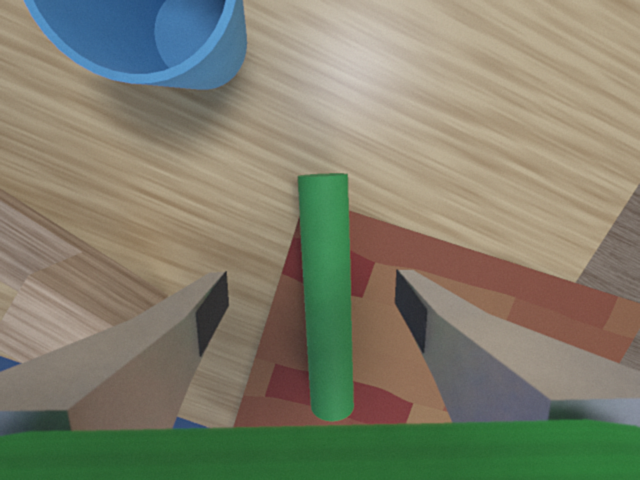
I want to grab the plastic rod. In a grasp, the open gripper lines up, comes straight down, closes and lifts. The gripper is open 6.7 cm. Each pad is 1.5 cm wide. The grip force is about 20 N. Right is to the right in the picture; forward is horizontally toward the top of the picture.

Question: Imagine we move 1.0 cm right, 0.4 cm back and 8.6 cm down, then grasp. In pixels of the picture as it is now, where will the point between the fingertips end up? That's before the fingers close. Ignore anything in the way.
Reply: (326, 242)

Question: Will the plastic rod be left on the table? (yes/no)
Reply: yes

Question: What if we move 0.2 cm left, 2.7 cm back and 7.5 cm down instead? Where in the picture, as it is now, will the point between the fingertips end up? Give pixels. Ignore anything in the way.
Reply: (308, 283)

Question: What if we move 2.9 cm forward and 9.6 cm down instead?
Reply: (311, 190)

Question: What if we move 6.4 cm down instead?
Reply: (311, 246)

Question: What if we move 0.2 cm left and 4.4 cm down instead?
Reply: (307, 256)
